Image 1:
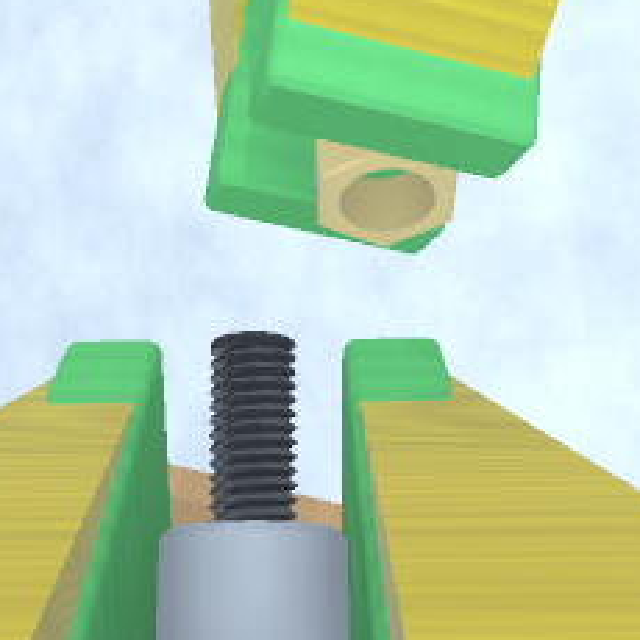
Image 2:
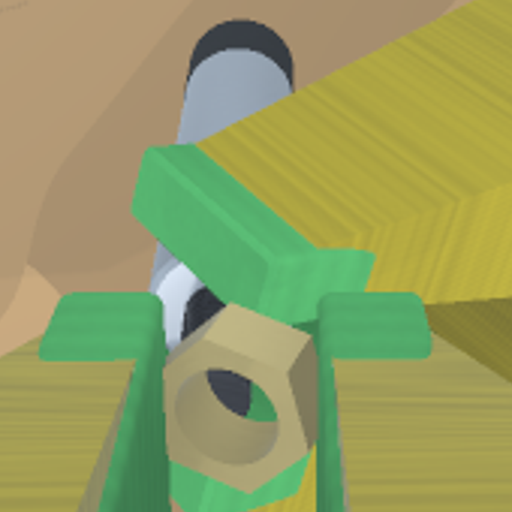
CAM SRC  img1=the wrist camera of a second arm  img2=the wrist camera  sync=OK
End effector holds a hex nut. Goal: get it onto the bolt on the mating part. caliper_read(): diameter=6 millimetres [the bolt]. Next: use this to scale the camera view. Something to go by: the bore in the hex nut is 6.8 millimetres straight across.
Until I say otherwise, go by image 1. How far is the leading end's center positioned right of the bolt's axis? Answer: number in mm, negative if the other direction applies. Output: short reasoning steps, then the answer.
Leading end at [387, 201], bolt at [253, 341]
Gap along the axis ≈ 9.8 mm
Pushed straight on, it lands at [392, 336]
Its miss has a component of 139.4 px right
Scale that way ≈ 14.64 px/mm
Offset = 139.4 / 14.64 = 9.5 mm
=> 9.5
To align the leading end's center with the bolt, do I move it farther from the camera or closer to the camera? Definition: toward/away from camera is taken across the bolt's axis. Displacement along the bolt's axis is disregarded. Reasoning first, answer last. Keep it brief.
Image 1: leading end at [387, 201], bolt at [253, 341]
Image 2: leading end at [254, 376], bolt at [212, 401]
Let g be the gap along the axis, d the offset away from image 1's camera, and s the offset to the right in image 1
s ≈ 9.5 mm
In image 1 it looks 9.9 mm out along the axis: 0.97 g - 0.26 d + 0.02 s = 9.9
In image 2 it looks 2.6 mm across the axis (right is positive): -0.98 d + 0.18 s = 2.6
Solving: g = 9.8 mm, d = -0.9 mm
=> farther
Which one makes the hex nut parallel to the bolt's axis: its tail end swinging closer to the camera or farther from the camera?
closer
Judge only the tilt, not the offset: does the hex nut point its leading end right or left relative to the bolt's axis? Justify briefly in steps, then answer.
Leading end at [387, 201]
10 mm back along its center line: [376, 100]
If it were straight, that would be at [382, 74]
The difference has a component of 5.0 px left
At about 13.45 px/mm, that's 5.0 / 13.45 = 0.4 mm
Its tail end leans asin(0.4 / 10) = 2° that way, so its leading end points right
=> right
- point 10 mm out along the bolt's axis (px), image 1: [253, 206]
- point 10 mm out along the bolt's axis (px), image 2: [204, 487]
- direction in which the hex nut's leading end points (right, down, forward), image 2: [0.29, -0.38, 0.88]
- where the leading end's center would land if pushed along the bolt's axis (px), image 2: [257, 298]
